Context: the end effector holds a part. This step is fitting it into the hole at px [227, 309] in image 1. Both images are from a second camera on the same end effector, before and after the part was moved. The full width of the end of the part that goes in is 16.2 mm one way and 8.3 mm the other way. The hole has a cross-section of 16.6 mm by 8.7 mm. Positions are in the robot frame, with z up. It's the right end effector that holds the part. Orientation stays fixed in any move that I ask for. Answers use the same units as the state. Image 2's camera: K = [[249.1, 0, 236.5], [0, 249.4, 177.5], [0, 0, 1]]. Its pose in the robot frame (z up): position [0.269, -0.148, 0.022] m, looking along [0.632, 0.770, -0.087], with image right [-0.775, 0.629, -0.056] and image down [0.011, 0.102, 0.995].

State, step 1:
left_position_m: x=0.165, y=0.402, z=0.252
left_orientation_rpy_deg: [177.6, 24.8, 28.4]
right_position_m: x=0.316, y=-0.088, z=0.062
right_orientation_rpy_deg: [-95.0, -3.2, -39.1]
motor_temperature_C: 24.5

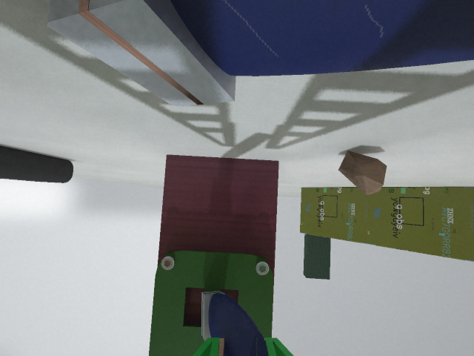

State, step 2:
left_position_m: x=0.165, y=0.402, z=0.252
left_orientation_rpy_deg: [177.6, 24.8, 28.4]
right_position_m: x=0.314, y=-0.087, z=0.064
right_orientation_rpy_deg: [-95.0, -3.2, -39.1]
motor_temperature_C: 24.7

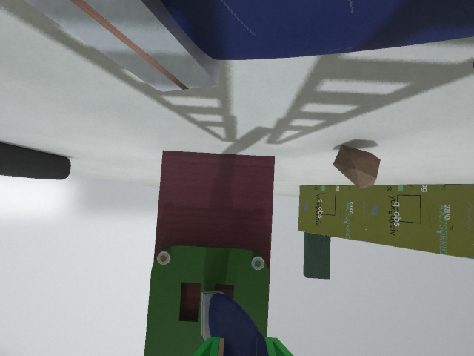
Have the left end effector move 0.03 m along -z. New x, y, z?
x=0.165, y=0.402, z=0.222
